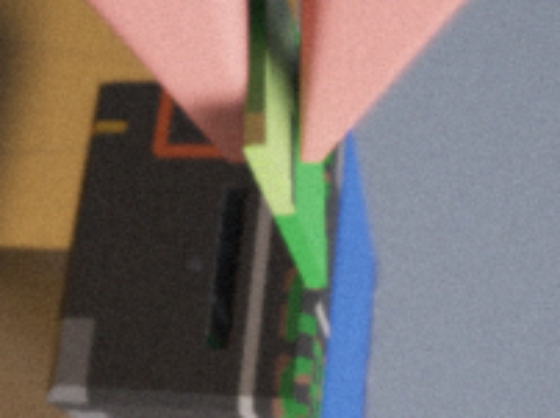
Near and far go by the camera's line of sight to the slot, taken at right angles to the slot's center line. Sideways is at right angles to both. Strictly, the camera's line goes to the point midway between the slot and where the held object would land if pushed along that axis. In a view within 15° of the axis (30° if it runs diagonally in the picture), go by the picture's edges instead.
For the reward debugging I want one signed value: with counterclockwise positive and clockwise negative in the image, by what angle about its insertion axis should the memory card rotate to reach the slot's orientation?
-7°
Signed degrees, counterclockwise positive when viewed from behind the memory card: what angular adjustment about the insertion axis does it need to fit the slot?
-7
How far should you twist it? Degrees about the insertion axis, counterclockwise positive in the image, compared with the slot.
-7
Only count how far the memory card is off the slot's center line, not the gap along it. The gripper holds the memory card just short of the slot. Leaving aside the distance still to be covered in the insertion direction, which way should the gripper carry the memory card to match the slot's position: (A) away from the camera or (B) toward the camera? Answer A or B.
A
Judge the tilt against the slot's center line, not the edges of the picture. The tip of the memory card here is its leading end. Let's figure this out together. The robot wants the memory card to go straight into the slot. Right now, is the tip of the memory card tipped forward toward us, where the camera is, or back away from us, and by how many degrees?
Forward toward us, 4 degrees.
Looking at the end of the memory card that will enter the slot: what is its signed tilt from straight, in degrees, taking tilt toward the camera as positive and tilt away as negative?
4°
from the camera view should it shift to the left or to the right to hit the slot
to the left
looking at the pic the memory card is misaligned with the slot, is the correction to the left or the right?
to the left
